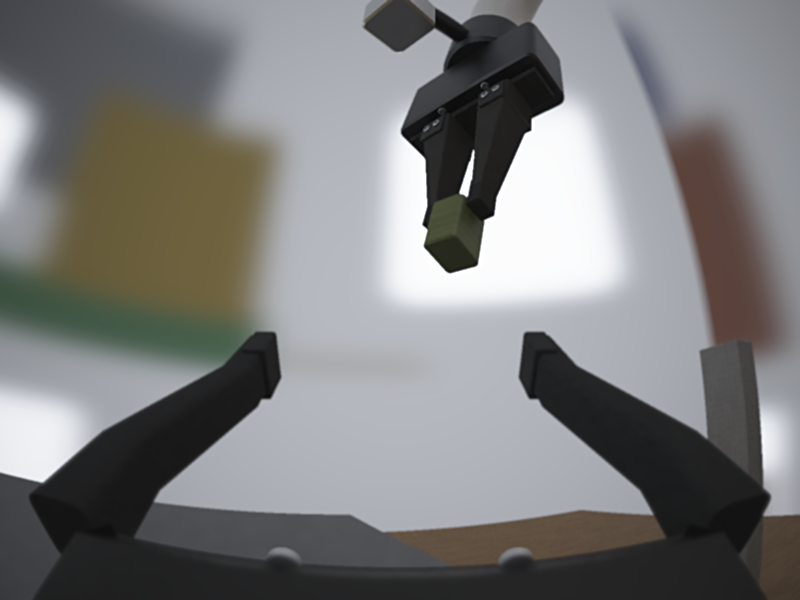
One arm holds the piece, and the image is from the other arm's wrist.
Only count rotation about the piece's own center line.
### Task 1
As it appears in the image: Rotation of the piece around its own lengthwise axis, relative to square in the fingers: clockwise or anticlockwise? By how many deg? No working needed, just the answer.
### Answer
clockwise, 6°
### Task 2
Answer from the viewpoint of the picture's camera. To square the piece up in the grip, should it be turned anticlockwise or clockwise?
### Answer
anticlockwise
